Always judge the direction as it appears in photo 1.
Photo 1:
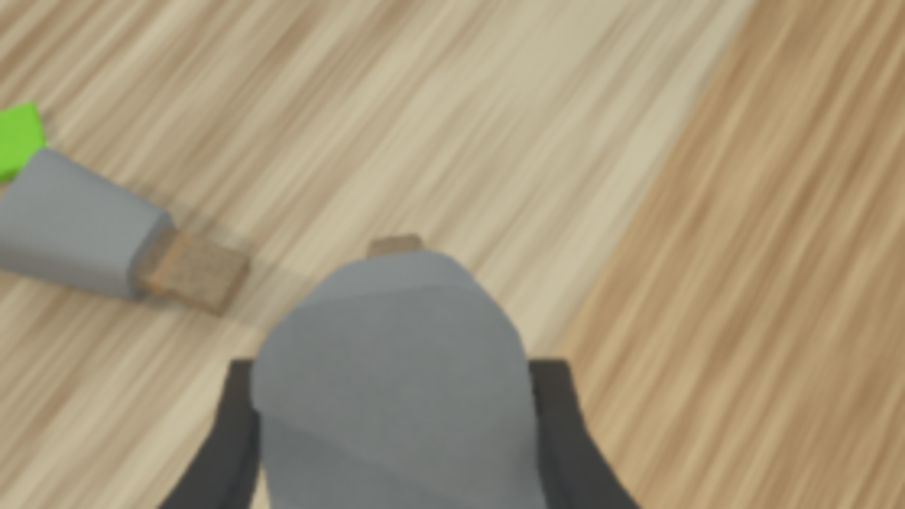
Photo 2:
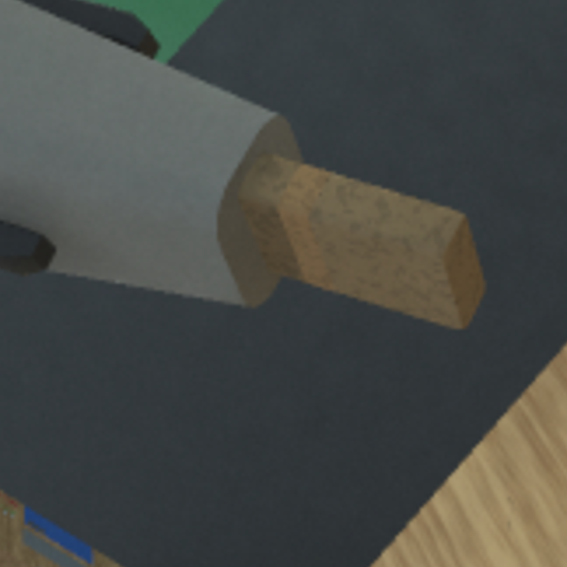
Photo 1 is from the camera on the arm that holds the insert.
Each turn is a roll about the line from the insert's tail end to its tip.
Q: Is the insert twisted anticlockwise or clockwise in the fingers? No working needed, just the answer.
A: Anticlockwise
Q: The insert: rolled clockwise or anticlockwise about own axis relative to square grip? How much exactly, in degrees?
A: 9° anticlockwise
